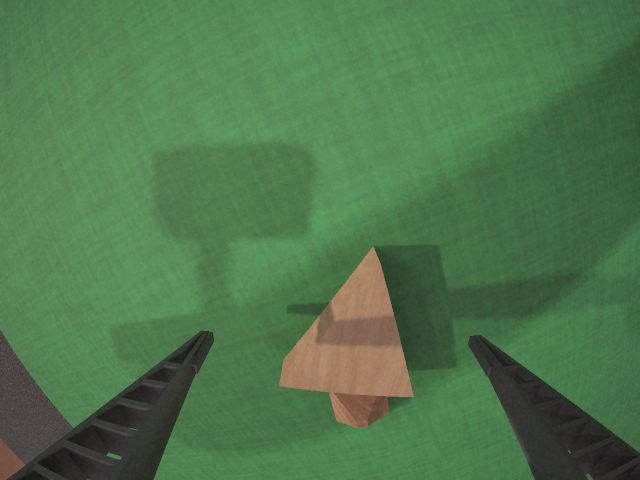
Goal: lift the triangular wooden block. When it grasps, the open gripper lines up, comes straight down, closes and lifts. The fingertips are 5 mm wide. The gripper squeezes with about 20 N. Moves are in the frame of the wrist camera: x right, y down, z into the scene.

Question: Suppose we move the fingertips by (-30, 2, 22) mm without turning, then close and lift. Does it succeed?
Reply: No

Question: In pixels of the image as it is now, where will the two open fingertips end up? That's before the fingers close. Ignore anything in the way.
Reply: (171, 324) and (389, 335)

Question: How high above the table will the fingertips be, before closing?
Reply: 4 mm

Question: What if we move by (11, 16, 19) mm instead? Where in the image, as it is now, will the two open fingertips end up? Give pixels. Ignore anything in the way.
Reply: (249, 358) and (468, 358)

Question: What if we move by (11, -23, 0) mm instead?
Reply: (238, 280) and (494, 284)

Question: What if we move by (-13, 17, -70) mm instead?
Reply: (95, 462) and (521, 479)
